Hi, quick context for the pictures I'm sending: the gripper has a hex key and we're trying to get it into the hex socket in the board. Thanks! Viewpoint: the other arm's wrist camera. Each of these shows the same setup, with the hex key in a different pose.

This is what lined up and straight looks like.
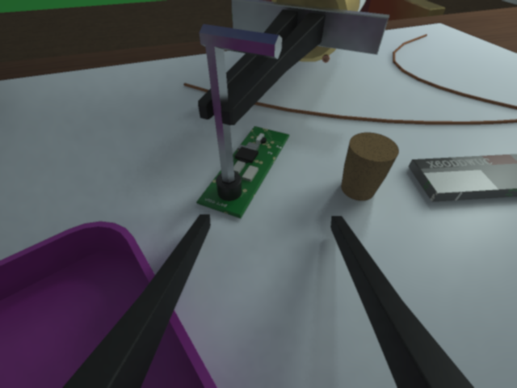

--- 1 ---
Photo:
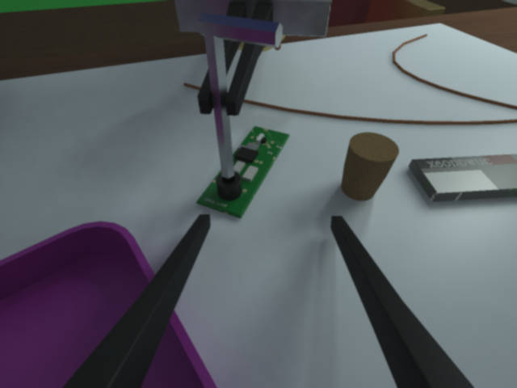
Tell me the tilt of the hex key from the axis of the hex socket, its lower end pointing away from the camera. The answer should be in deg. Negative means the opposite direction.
0
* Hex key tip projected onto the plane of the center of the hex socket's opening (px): [228, 179]

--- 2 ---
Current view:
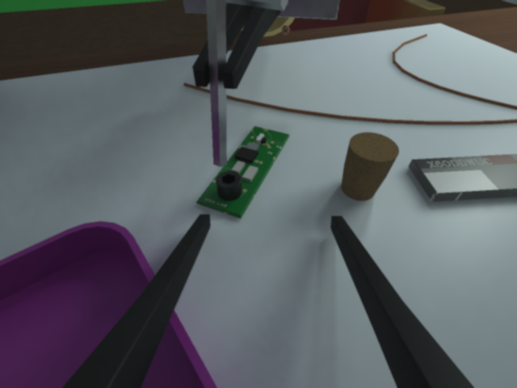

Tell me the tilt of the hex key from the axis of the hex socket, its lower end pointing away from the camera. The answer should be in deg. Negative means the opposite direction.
-6
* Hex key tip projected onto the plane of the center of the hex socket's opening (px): [222, 184]

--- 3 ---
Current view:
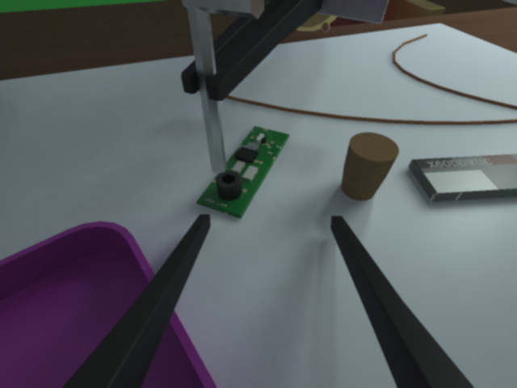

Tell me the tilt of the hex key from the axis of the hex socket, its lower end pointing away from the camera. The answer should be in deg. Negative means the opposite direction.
-6
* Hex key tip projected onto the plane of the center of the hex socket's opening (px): [221, 187]

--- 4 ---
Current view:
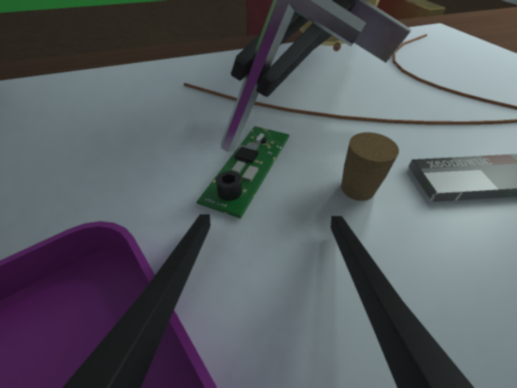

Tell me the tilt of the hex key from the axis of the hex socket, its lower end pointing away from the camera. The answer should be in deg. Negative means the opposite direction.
+10
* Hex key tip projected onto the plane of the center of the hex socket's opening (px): [230, 177]

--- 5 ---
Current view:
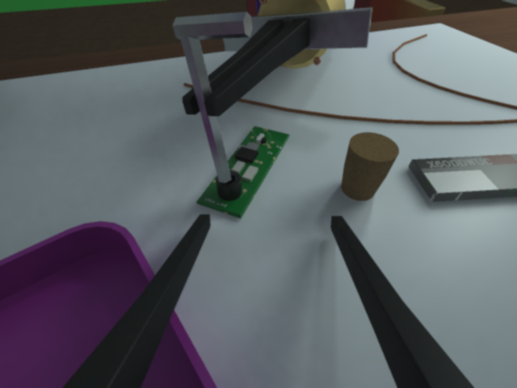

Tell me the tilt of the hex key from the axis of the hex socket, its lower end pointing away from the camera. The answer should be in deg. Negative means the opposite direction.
-7
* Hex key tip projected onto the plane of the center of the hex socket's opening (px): [225, 182]
